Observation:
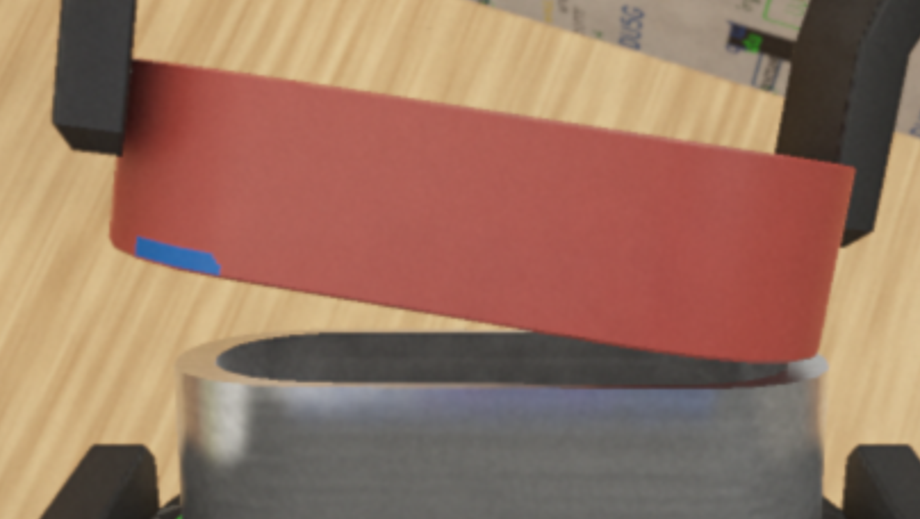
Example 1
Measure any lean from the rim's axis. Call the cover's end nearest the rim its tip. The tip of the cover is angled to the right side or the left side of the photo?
It is angled to the left side.
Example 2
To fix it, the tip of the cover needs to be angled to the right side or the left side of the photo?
It needs to be angled to the right side.
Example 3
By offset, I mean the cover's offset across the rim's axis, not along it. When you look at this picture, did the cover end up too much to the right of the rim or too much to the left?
left
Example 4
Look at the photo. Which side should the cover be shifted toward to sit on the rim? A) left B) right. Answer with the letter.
B
